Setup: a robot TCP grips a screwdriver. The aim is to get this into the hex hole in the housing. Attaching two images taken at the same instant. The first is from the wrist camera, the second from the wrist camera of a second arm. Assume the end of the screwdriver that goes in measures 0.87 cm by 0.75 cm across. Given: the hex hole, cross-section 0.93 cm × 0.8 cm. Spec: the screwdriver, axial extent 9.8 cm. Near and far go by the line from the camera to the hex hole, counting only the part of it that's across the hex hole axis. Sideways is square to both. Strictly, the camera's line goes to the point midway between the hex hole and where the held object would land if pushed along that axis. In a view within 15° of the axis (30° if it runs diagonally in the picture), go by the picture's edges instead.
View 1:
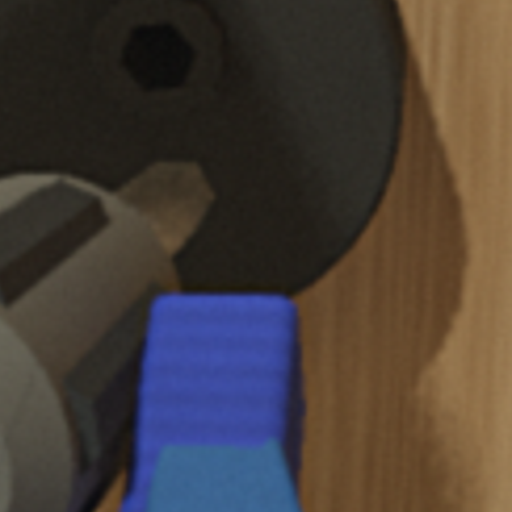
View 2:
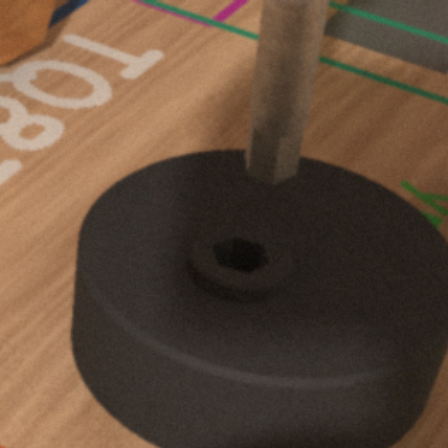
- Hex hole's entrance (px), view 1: [157, 57]
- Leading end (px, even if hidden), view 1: [177, 193]
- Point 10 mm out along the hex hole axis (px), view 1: [142, 84]
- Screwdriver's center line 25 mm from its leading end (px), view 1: [131, 235]
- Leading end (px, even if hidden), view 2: [270, 166]
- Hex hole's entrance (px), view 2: [240, 254]
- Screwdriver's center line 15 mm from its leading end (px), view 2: [282, 90]
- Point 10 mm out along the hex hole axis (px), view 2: [251, 198]
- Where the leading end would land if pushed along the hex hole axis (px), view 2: [262, 204]
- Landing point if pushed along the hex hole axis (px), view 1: [186, 171]
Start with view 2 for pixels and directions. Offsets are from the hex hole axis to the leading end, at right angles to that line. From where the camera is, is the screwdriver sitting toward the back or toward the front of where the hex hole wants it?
back
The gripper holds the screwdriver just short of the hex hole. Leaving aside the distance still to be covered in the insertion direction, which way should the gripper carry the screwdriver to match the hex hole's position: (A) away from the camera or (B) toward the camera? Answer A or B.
B
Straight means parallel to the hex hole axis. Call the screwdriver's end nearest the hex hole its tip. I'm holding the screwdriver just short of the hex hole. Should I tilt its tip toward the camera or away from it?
Toward the camera.
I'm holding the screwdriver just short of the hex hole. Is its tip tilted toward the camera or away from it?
Away from the camera.
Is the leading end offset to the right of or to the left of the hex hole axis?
Right
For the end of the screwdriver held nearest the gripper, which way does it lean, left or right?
left
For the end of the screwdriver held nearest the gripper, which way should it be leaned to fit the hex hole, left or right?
right
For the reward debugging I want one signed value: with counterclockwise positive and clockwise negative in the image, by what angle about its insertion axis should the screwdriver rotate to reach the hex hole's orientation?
8°
